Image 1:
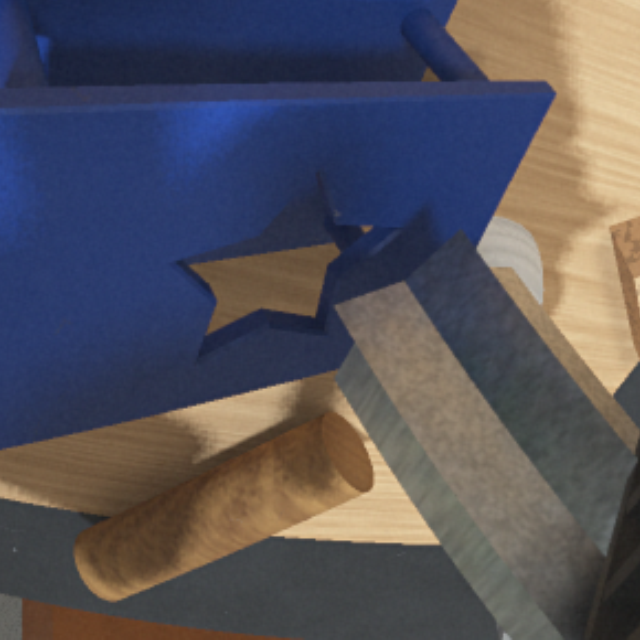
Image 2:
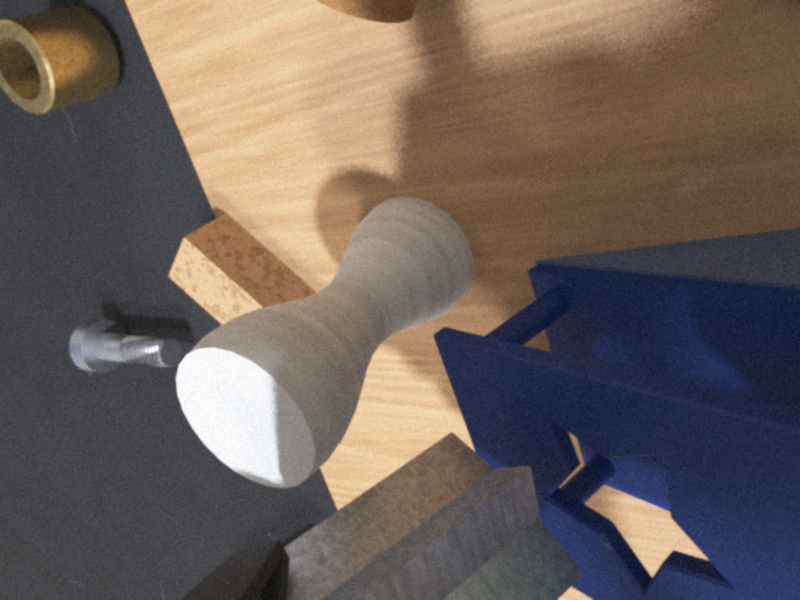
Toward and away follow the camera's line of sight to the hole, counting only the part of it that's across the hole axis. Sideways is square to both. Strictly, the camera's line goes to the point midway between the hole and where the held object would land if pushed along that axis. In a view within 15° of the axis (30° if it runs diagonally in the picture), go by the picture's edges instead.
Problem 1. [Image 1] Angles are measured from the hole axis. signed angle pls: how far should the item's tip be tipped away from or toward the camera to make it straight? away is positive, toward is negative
+3°
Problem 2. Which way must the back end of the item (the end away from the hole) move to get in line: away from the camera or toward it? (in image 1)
Toward it
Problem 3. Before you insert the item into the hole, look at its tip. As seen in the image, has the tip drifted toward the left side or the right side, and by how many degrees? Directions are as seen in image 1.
The right side, 2 degrees
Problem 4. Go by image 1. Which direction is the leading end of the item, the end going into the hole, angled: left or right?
right
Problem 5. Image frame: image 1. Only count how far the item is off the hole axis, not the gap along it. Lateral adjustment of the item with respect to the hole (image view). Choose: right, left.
Left
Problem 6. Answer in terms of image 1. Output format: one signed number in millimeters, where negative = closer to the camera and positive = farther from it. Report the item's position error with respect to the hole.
8.3
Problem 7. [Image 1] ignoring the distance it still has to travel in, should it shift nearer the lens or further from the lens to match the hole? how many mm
nearer the lens, 8.3 mm
